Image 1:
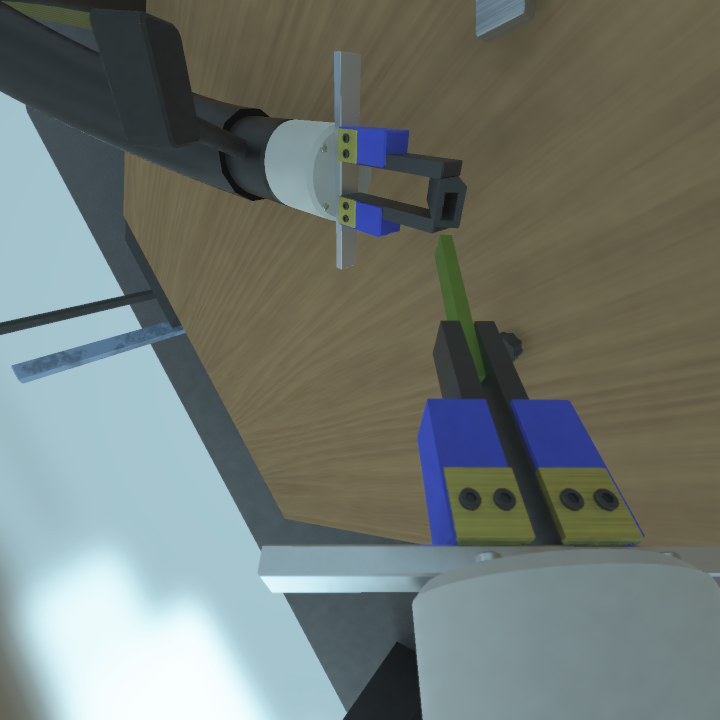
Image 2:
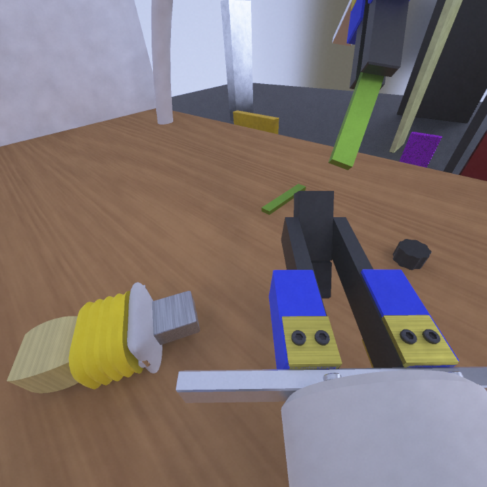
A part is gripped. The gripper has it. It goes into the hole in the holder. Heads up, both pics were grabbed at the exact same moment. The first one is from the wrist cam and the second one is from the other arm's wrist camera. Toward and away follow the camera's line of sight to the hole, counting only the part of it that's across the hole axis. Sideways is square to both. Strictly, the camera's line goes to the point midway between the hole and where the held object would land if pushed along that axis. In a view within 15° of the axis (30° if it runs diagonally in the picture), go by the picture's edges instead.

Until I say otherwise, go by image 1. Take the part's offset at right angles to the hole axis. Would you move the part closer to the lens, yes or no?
Yes
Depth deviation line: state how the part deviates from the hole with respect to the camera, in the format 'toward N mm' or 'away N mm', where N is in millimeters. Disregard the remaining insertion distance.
away 11 mm
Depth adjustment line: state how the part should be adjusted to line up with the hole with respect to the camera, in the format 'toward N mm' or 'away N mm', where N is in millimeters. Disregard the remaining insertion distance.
toward 11 mm
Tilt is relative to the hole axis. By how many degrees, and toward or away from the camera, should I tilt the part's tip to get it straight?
21 degrees, away from the camera.
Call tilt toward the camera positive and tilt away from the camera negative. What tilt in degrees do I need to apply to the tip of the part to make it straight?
-21°
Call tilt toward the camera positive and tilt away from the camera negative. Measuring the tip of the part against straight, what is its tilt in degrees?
+21°
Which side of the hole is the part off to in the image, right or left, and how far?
Left, 9 mm
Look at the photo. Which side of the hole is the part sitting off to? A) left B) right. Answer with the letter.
A
